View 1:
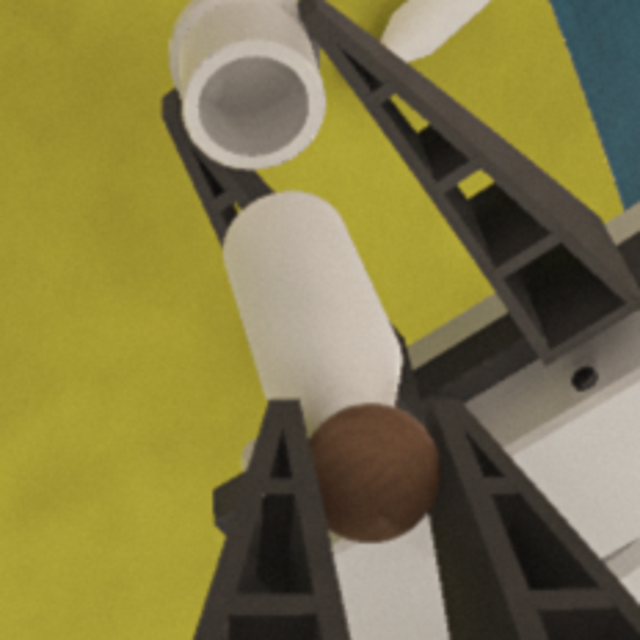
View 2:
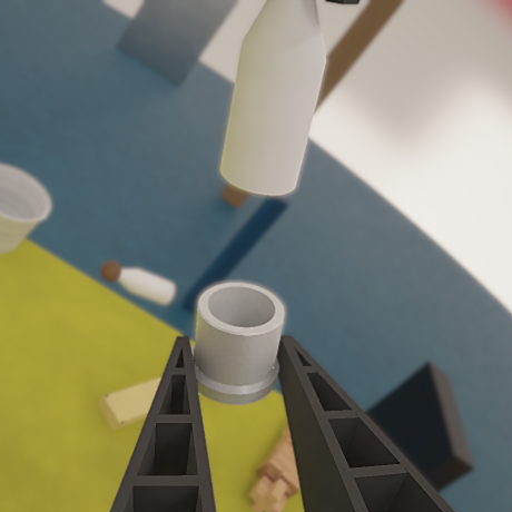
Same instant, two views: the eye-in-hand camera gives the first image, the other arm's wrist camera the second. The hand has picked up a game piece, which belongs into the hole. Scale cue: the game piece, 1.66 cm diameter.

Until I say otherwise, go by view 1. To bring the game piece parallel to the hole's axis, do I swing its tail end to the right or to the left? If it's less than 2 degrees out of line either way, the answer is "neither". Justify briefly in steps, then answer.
Leading end at x=284, y=244
50 mm back along its center line: x=378, y=494
If it were straight, that would be at x=326, y=497
The difference has a component of 51.4 px to the right
At about 9.68 px/mm, that's 51.4 / 9.68 = 5.3 mm
Its tail end leans asin(5.3 / 50) = 6° that way, so its leading end points to the left
So: left

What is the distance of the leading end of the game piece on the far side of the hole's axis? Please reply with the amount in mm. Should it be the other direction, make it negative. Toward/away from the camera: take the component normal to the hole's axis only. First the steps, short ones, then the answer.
View 1: leading end at x=284, y=244, hole at x=253, y=107
View 2: leading end at x=257, y=177, hole at x=241, y=306
Let g be the gap along the axis, d the offset away from view 1's camera, and s the offset to the right in view 1
s ≈ 0.9 mm
In view 1 it looks 18.6 mm out along the axis: 0.44 g + 0.9 d = 18.6
In view 2 it looks 27.2 mm out along the axis: 0.81 g - 0.57 d - 0.14 s = 27.2
Solving: g = 35.9 mm, d = 3.1 mm
So: 3.1

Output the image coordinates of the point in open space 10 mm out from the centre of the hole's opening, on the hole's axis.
x=259, y=136

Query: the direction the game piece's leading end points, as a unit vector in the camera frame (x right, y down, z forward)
[-0.11, -0.57, 0.81]

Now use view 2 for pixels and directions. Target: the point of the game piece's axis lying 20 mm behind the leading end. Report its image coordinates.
x=276, y=89

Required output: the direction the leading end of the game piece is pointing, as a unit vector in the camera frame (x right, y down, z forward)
[-0.08, 0.77, 0.64]

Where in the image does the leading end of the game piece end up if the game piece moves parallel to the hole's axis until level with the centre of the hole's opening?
x=240, y=314

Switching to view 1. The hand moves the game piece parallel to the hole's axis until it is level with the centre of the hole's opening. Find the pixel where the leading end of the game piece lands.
x=262, y=124

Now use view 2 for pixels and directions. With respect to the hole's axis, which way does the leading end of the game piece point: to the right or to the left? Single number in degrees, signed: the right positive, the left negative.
-6
